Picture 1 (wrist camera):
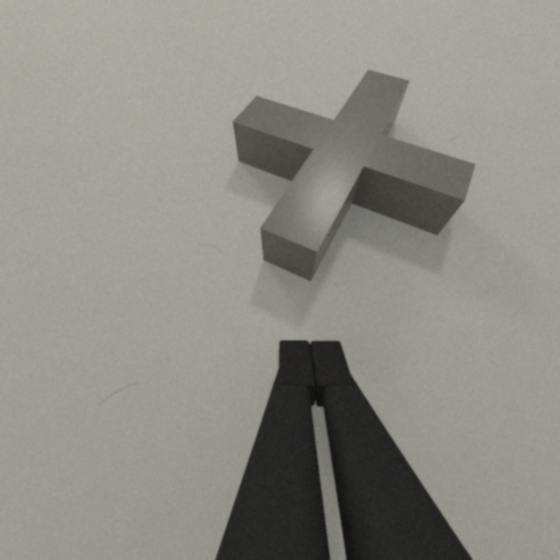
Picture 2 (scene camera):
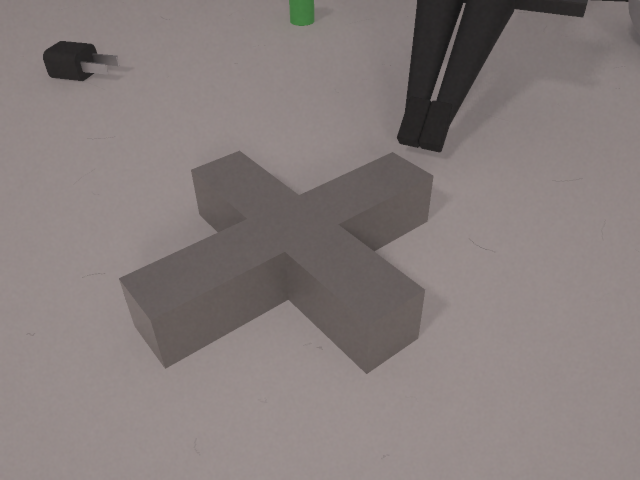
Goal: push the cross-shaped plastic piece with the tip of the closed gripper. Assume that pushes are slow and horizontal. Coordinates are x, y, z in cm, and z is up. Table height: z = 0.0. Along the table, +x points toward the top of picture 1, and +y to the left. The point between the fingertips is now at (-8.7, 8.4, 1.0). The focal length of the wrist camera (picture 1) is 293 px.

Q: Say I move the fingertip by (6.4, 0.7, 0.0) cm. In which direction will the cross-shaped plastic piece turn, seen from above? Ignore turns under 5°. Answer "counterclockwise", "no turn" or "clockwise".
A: clockwise
